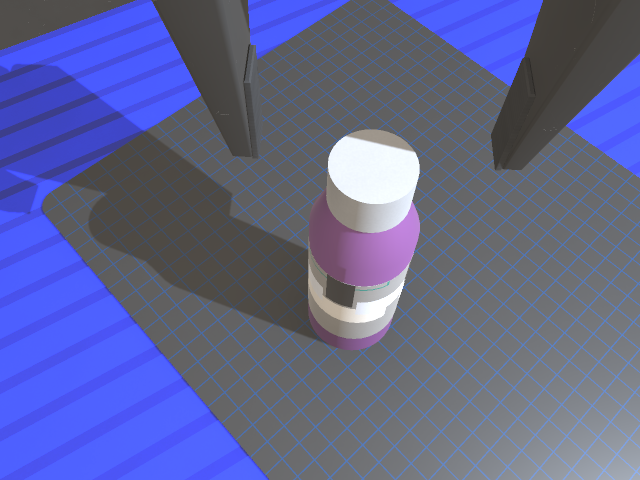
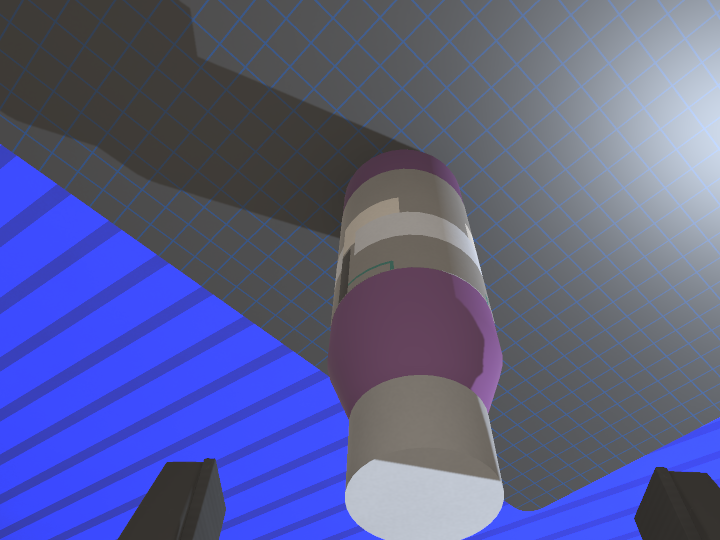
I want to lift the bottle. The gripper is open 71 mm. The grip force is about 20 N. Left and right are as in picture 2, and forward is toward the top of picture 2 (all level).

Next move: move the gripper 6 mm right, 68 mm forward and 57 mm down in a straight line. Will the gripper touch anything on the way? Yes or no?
No
